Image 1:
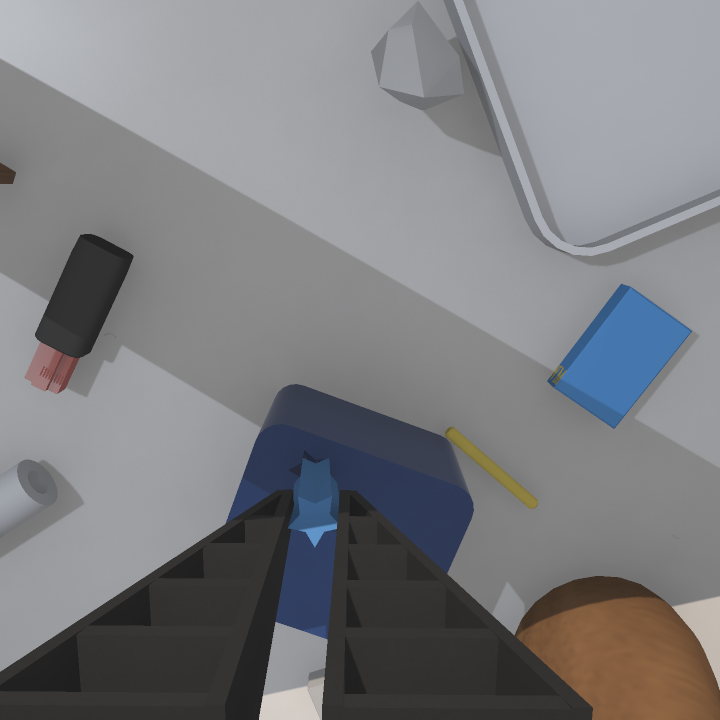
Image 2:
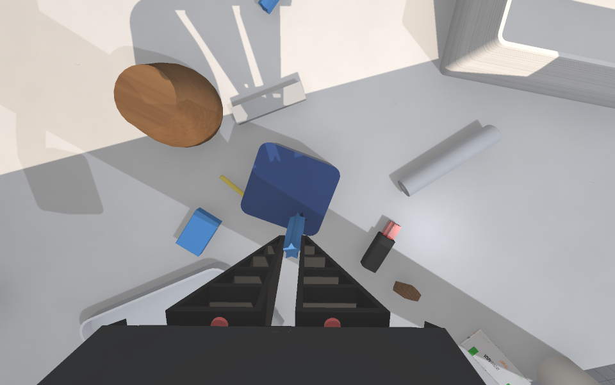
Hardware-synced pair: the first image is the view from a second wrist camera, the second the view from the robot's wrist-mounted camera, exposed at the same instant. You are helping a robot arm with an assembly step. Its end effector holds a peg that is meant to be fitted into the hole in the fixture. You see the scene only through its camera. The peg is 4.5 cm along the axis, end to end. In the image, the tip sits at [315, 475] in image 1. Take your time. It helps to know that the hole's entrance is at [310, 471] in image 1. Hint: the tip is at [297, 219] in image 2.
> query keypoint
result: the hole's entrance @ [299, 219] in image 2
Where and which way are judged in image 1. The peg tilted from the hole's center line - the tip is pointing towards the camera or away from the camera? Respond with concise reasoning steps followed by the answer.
If it were straight, the peg would be seen about 22° from end-on
It's seen about 12° from end-on
Its tail end leans 22 - 12 = 10° towards the camera, so its tip points away from the camera
Answer: Away
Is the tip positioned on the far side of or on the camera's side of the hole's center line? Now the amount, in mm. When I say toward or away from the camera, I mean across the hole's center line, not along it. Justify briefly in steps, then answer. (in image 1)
Image 1: tip at [315, 475], hole at [310, 471]
Image 2: tip at [297, 219], hole at [299, 219]
Let g be the gap along the axis, d the offset away from image 1's camera, and s the offset to the right in image 1
s ≈ 1.6 mm
In image 1 it looks 1.0 mm out along the axis: 0.37 g + 0.93 d - 0.01 s = 1.0
In image 2 it looks 0.2 mm out along the axis: 0.29 g - 0.95 d - 0.1 s = 0.2
Solving: g = 2.1 mm, d = 0.3 mm
Answer: Far side, 0.3 mm
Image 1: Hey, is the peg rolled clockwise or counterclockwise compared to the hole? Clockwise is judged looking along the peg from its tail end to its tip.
Counterclockwise
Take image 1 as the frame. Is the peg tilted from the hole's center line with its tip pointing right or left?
Left
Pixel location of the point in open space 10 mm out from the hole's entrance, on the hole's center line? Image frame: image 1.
[308, 484]
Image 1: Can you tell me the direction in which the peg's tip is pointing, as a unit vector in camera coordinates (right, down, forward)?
[-0.05, -0.06, 1.00]
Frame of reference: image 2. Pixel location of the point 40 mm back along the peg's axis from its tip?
[292, 247]
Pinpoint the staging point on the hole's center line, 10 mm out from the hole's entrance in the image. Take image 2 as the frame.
[299, 223]
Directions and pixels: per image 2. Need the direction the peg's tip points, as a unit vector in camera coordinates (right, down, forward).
[0.05, -0.34, 0.94]
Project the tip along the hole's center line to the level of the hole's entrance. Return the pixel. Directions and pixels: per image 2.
[297, 218]
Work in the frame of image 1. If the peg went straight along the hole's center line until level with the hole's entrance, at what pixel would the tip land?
[316, 472]
